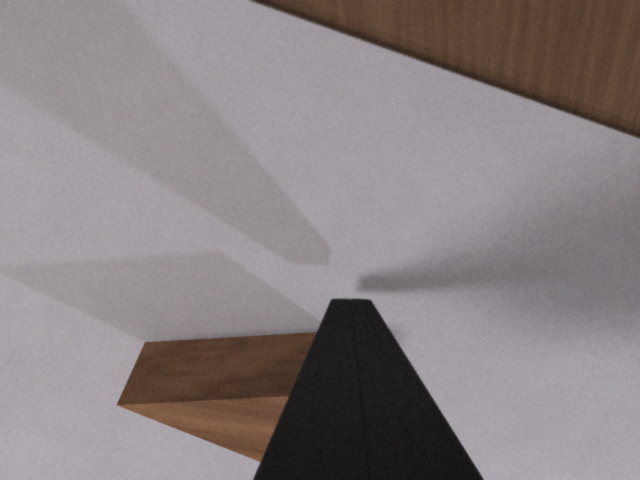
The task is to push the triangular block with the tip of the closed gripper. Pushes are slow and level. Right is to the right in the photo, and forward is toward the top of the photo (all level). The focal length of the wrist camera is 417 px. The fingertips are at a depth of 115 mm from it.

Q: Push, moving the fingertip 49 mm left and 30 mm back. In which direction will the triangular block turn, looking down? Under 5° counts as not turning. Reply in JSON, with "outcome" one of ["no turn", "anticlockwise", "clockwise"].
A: {"outcome": "anticlockwise"}

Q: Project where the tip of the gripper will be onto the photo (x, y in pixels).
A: (192, 375)

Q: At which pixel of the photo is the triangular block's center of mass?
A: (255, 394)

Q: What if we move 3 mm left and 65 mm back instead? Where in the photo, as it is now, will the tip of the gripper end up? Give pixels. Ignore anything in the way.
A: (333, 437)

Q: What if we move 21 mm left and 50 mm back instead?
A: (282, 412)
